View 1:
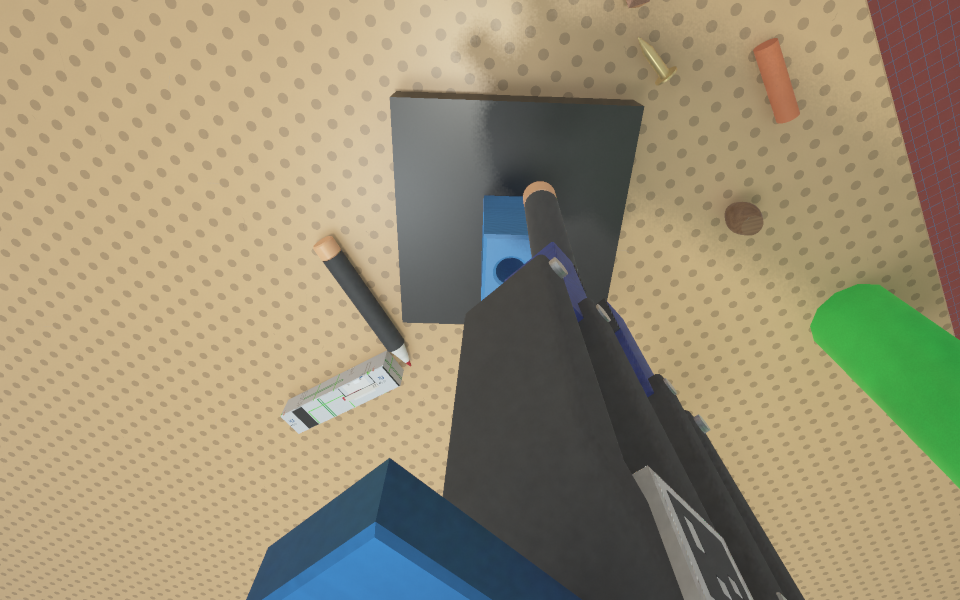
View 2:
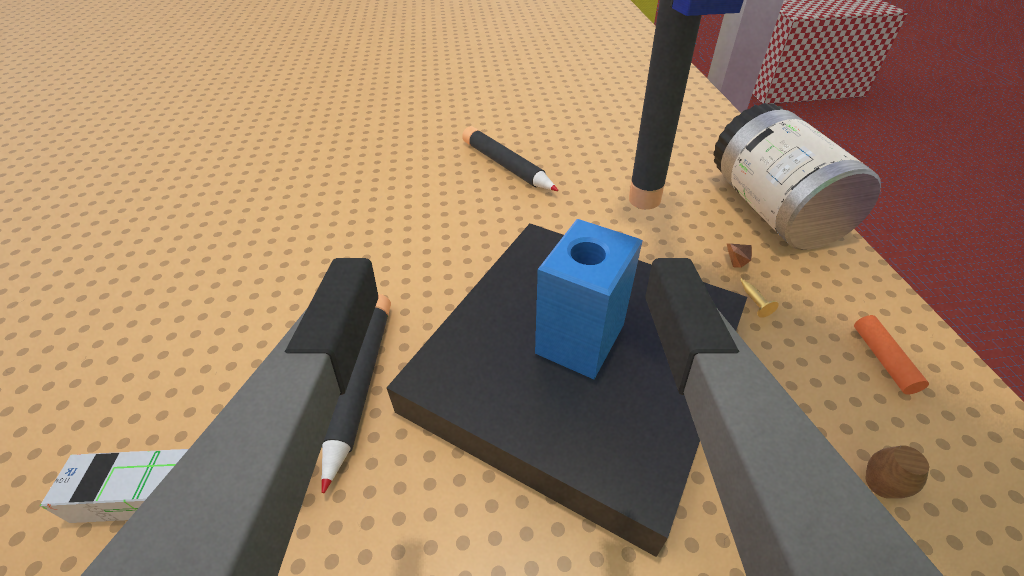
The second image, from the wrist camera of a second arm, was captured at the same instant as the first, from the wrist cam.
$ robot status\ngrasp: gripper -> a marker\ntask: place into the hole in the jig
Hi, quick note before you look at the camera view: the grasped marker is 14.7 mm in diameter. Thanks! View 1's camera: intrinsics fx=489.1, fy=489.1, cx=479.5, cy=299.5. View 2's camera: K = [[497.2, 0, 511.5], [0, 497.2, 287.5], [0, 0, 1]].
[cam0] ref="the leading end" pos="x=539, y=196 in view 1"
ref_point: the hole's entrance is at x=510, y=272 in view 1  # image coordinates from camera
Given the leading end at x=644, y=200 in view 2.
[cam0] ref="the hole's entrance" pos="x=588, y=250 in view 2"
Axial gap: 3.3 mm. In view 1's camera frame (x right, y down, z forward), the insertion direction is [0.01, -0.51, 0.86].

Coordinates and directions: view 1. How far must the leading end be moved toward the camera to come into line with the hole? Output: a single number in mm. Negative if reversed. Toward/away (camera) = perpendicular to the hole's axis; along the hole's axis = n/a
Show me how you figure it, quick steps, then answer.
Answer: View 1: leading end at x=539, y=196, hole at x=510, y=272
View 2: leading end at x=644, y=200, hole at x=588, y=250
Let g be the gap along the axis, d the offset away from view 1's camera, and s the offset to the right in view 1
s ≈ 19.6 mm
In view 1 it looks -33.3 mm out along the axis: 0.46 g + 0.88 d - 0.08 s = -33.3
In view 2 it looks 25.9 mm out along the axis: 0.76 g - 0.65 d - 0.06 s = 25.9
Solving: g = 3.3 mm, d = -37.8 mm
So: -37.8
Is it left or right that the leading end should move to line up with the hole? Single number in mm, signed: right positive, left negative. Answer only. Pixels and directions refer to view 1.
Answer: -19.6
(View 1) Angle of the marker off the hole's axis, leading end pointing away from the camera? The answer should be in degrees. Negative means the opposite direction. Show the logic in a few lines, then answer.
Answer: If it were straight, the marker would be seen about 20° from end-on
It's seen about 23° from end-on
Its tail end leans 23 - 20 = 3° away from the camera, so its leading end points toward the camera
So: -3
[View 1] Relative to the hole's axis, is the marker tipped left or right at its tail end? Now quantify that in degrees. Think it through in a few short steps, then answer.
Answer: Leading end at x=539, y=196
30 mm back along its center line: x=545, y=224
If it were straight, that would be at x=546, y=220
The difference has a component of 1.6 px left
At about 2.51 px/mm, that's 1.6 / 2.51 = 0.6 mm
Its tail end leans asin(0.6 / 30) = 1° that way, so its leading end points right
So: Left, 1°
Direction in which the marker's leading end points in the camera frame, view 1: [0.02, -0.56, 0.83]
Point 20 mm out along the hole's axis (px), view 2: x=593, y=212
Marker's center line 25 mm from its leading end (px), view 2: x=653, y=154
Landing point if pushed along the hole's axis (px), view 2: x=643, y=206
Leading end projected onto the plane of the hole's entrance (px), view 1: x=538, y=193
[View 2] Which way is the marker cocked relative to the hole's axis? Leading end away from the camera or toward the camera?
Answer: Away
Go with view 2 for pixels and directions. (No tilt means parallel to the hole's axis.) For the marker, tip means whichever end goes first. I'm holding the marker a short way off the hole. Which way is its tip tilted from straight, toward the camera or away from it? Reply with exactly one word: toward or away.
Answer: away
